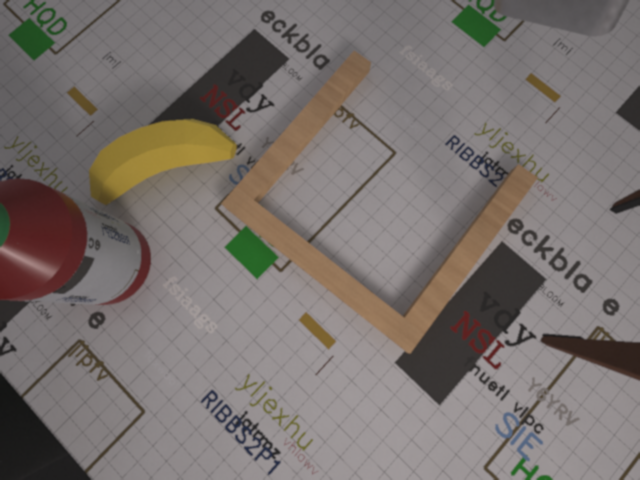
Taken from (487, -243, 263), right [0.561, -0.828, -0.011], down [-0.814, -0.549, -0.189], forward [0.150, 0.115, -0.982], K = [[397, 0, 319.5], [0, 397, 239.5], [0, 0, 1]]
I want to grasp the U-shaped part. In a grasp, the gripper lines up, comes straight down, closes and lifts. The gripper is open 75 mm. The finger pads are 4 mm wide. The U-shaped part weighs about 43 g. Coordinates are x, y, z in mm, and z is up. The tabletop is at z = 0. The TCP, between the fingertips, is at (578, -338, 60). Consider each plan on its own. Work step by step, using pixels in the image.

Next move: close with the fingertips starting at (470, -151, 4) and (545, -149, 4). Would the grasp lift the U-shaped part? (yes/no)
Open fingertips: (195, 257) and (259, 167)
Their height above the table: 4 mm
Way in: a finger hits the U-shaped part at (260, 164).
Answer: no

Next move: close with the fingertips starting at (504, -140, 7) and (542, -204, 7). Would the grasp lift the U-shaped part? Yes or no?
Open fingertips: (211, 205) and (323, 212)
Their height above the table: 7 mm
Way in: clear.
The fingers overlap it by 4 mm from their tips.
Width at the pads: 30 mm
Once gripped, the pads press on it about 20° from head-on.
Weight: about 43 g
Center of mass: (361, 214), 77 mm horizontally from the middle of where it's gripped
The pads can hold that.
Answer: Yes

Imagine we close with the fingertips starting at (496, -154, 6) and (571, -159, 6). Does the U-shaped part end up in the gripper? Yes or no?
Open fingertips: (221, 227) and (293, 144)
Their height above the table: 6 mm
Way in: a finger hits the U-shaped part at (290, 139).
Answer: No
